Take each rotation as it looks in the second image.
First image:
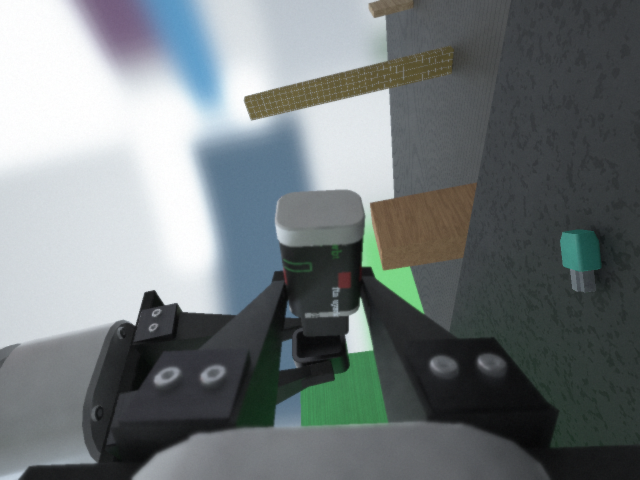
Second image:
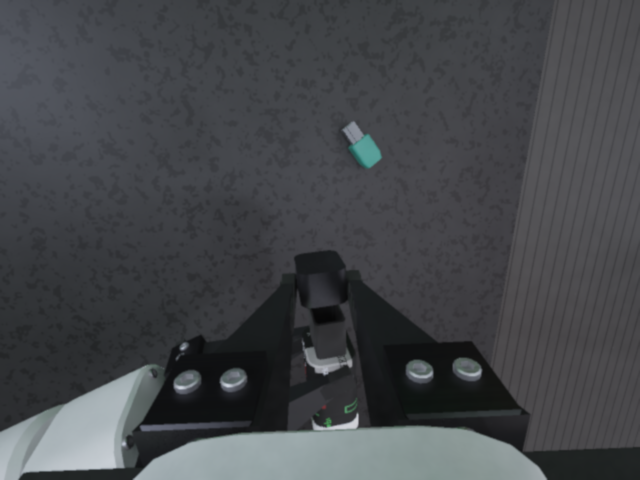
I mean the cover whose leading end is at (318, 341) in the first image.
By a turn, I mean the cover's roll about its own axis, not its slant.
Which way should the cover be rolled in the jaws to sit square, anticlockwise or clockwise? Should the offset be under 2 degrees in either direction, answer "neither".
Clockwise
